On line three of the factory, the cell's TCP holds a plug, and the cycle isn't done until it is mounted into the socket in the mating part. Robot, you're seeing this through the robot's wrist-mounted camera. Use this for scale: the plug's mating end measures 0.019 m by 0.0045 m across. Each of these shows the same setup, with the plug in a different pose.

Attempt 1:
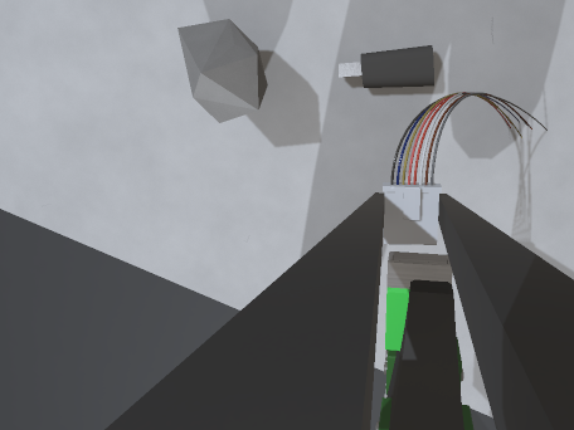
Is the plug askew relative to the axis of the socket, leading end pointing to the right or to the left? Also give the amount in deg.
Right, 1°
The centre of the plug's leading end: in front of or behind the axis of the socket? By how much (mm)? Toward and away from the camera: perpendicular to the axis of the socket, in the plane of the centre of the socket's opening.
Behind, 5.2 mm
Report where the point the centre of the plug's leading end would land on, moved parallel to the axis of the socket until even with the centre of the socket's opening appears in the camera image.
(409, 250)

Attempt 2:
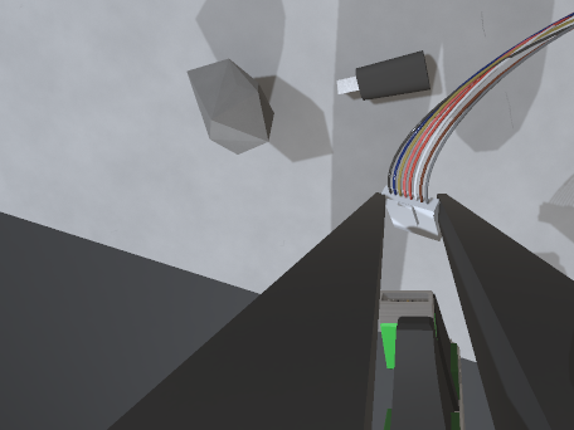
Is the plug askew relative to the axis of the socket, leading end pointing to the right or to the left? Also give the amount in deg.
Right, 7°
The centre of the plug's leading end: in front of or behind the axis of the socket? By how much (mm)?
Behind, 3.0 mm
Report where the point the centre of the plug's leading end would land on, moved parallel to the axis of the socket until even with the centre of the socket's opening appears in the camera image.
(425, 289)

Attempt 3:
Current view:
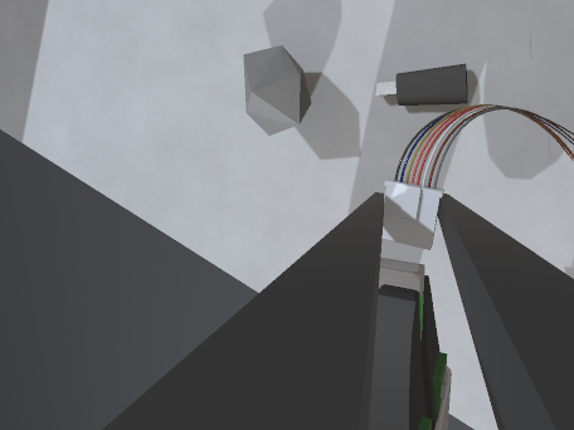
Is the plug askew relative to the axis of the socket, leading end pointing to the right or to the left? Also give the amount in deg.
Left, 6°
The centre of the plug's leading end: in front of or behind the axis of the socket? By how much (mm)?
Behind, 1.2 mm
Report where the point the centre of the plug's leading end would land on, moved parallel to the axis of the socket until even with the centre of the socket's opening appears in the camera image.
(404, 263)

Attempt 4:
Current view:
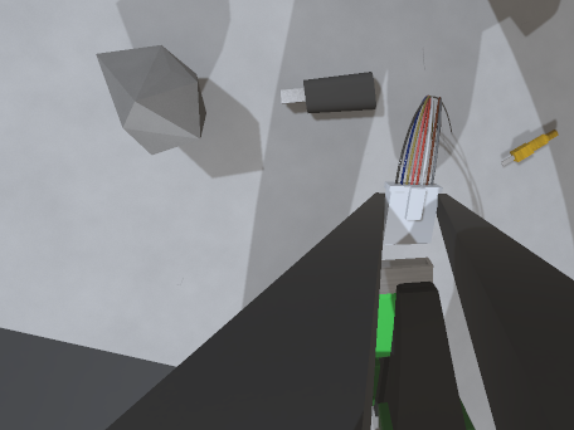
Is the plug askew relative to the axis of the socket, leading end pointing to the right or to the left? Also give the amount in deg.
Left, 8°
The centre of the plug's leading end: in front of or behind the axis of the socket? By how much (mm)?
In front, 4.6 mm
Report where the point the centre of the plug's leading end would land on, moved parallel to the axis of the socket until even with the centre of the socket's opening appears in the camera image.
(404, 268)

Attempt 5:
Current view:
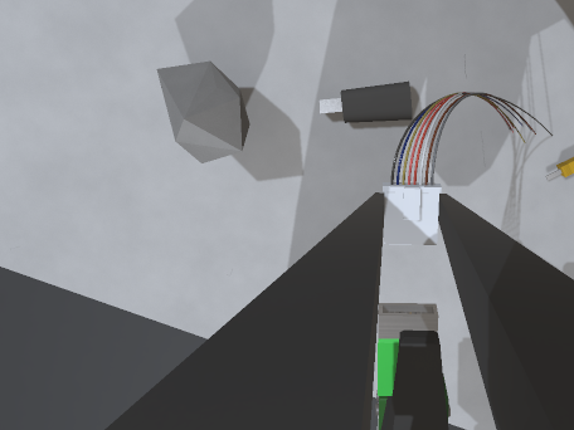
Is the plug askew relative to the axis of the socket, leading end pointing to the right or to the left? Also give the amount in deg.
0°
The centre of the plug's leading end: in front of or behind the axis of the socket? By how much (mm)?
0.0 mm
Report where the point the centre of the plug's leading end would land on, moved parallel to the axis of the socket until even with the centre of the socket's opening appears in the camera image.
(408, 309)
